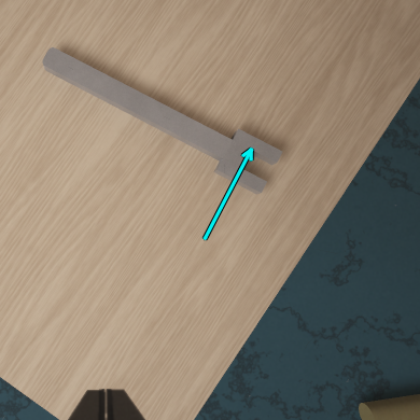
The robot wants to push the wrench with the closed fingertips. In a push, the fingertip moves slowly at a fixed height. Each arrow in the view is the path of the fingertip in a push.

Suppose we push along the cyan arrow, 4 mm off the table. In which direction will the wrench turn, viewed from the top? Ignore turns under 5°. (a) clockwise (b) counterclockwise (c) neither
b
